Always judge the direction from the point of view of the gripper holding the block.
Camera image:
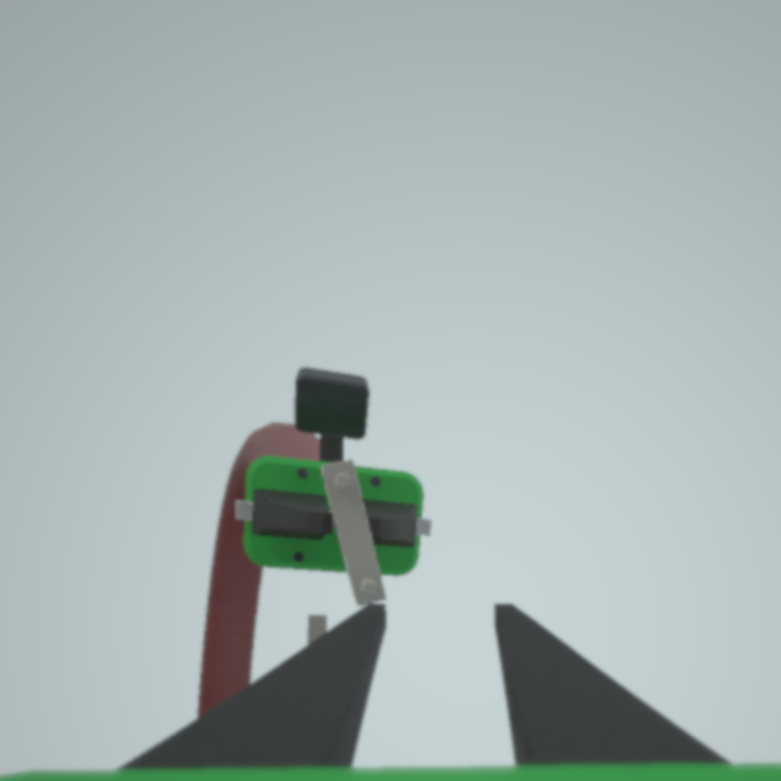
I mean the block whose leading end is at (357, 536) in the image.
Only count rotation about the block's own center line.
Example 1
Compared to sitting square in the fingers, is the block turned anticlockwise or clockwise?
Clockwise
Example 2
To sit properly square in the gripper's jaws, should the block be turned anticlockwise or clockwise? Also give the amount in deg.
17° anticlockwise
